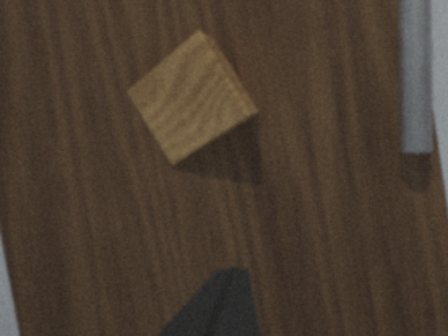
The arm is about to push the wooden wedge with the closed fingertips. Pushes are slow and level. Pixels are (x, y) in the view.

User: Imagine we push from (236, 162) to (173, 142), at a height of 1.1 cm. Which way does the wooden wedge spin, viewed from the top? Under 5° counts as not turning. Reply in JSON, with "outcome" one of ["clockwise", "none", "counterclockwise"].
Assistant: {"outcome": "clockwise"}

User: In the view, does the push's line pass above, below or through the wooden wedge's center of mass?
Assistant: Below it
